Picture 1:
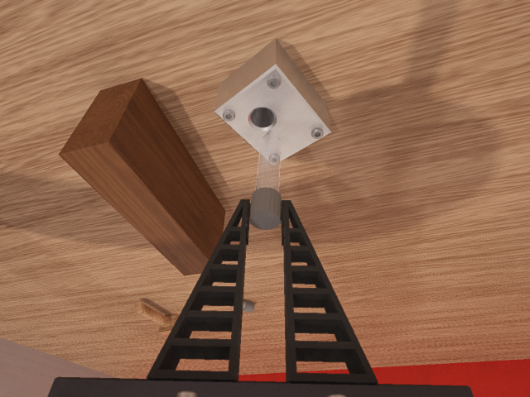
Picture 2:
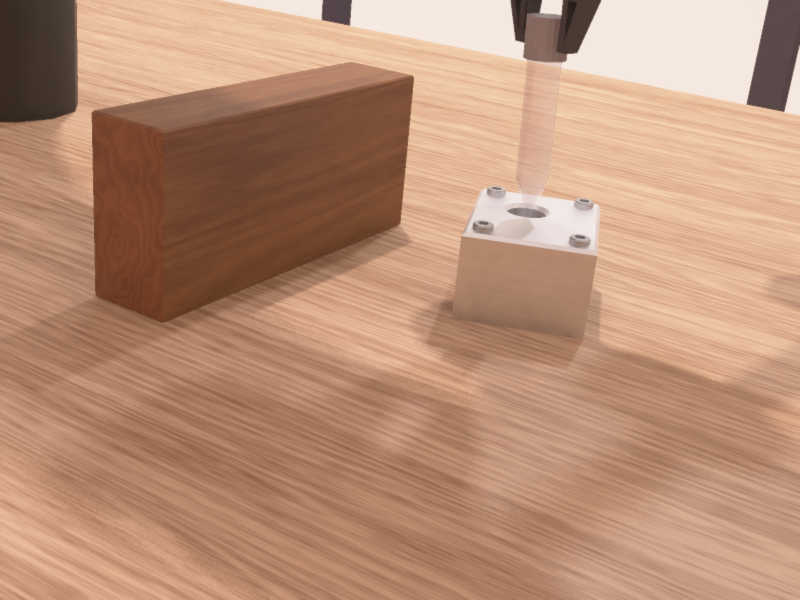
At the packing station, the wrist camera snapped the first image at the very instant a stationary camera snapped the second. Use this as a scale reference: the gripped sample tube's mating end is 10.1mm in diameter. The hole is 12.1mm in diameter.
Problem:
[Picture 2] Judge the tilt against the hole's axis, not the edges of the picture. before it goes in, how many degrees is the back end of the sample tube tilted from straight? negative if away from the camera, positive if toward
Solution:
-2°
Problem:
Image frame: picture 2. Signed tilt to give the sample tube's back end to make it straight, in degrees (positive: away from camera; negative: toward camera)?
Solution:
-2°
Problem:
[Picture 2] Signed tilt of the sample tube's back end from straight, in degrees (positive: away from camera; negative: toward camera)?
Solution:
+2°
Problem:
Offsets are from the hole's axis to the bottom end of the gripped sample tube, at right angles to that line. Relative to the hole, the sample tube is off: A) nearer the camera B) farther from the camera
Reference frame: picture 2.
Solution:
A
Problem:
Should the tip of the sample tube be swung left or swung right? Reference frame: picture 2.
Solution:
It should be swung left.
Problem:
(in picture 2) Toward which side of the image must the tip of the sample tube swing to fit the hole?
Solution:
Left
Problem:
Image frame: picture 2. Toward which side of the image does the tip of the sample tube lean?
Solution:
Right
